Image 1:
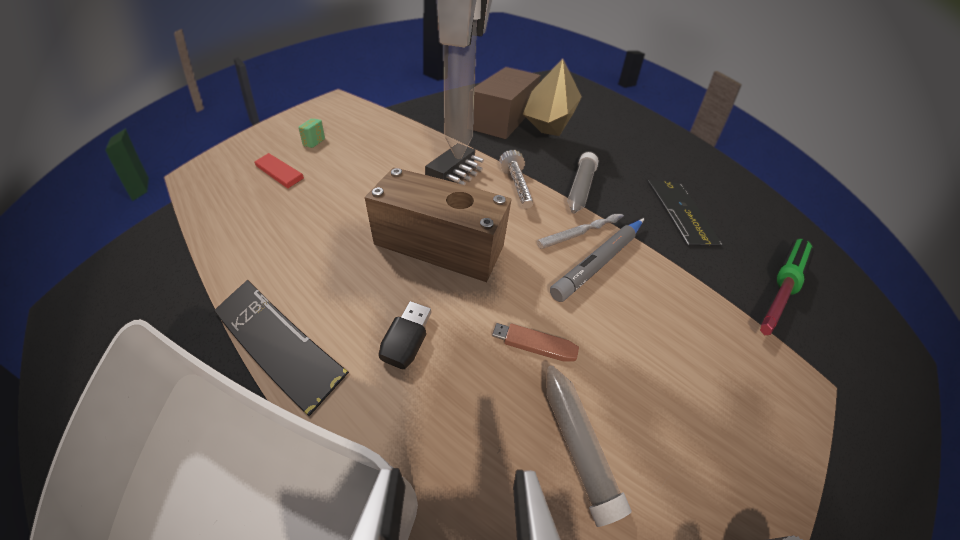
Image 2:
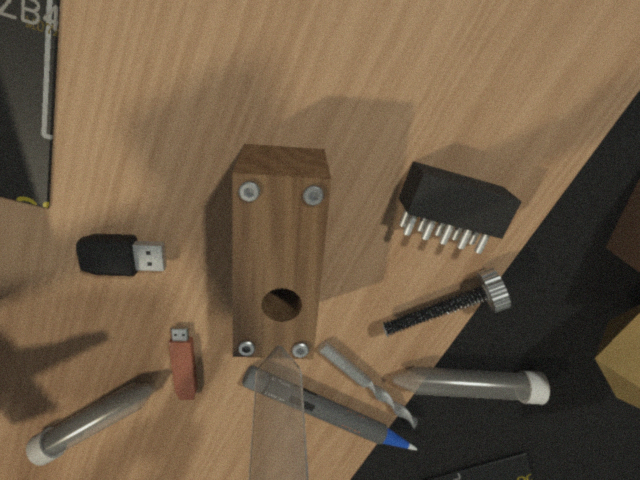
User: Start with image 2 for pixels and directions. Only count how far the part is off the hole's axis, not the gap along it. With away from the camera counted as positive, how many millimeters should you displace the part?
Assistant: 2 mm
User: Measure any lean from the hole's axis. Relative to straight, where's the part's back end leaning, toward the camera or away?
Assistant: It's leaning toward the camera.
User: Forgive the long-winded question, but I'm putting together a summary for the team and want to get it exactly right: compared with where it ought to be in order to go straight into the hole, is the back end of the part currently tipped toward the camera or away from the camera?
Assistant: Toward
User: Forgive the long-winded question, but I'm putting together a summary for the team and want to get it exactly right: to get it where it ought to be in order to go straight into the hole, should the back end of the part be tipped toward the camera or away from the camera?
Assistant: Away
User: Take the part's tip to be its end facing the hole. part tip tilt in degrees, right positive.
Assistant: -2
